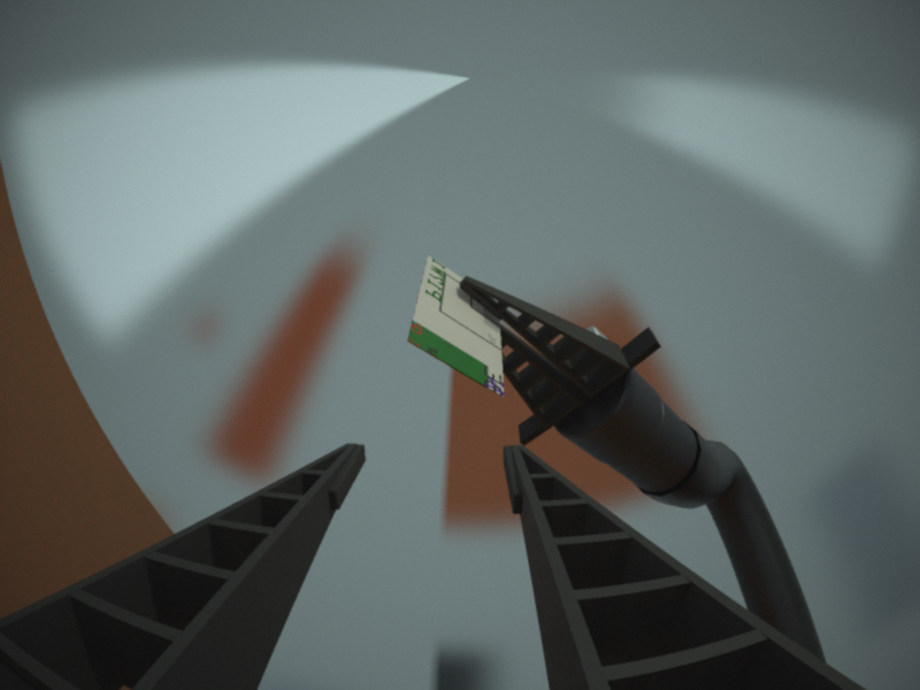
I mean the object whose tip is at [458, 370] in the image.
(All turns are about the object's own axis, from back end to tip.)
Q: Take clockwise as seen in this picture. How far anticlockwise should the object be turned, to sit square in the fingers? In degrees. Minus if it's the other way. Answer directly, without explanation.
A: -4.7
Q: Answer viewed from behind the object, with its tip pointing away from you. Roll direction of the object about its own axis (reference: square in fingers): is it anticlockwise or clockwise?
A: Clockwise
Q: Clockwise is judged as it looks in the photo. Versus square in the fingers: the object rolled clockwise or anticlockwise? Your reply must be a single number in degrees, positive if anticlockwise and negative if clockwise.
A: 4.7
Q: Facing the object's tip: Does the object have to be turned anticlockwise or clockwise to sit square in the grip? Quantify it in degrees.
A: 4.7° clockwise
